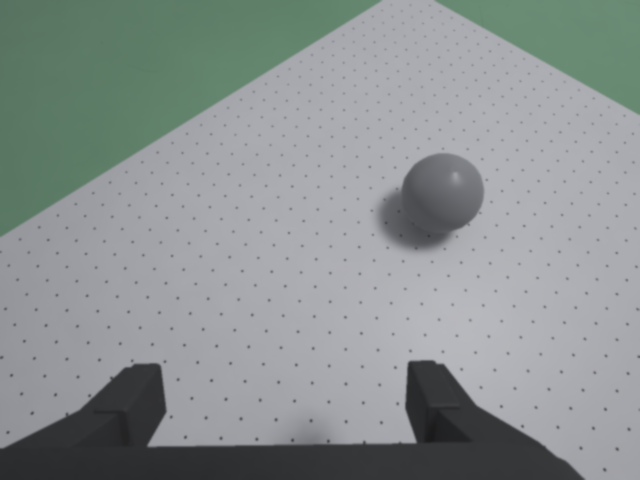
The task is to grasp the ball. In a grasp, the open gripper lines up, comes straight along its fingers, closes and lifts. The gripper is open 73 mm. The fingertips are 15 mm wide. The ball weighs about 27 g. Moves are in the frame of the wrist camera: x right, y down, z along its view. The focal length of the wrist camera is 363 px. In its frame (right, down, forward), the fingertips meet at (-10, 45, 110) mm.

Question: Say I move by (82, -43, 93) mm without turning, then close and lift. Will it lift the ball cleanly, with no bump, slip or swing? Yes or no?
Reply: No

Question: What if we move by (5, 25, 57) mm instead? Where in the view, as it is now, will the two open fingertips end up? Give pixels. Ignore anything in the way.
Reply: (229, 392) and (387, 390)

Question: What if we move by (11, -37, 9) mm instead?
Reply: (211, 264) and (433, 262)

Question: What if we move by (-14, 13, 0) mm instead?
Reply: (117, 430) and (359, 427)

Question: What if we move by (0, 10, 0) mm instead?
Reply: (164, 421) and (405, 418)
